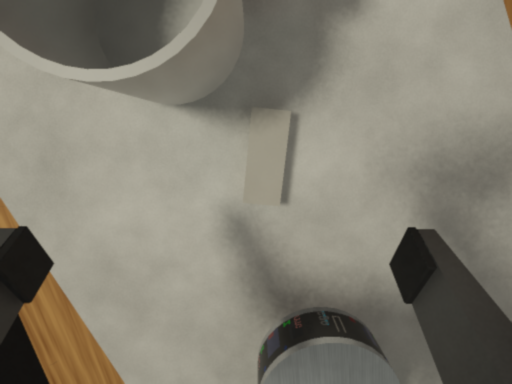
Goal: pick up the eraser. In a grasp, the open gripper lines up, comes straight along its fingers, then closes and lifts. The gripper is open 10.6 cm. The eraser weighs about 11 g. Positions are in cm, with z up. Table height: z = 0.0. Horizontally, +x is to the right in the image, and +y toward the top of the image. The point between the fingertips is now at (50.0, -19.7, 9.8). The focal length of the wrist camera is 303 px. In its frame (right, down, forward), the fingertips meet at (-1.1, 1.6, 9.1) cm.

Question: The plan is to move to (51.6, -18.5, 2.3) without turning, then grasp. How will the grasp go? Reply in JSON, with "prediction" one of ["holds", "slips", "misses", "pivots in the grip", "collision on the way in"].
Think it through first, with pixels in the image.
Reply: Open fingertips: (166, 172) and (364, 172)
Their height above the table: 2.3 cm
Way in: clear.
Between the pads: nothing. They close 0.8 cm short of it.
Answer: {"prediction": "misses"}

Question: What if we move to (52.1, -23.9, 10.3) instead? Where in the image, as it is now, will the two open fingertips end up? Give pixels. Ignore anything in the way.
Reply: (118, 379) and (461, 379)

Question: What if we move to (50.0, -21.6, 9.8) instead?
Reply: (51, 302) and (391, 302)

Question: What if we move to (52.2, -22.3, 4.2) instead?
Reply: (171, 251) and (384, 252)

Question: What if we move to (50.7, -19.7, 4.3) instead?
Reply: (136, 202) and (359, 202)
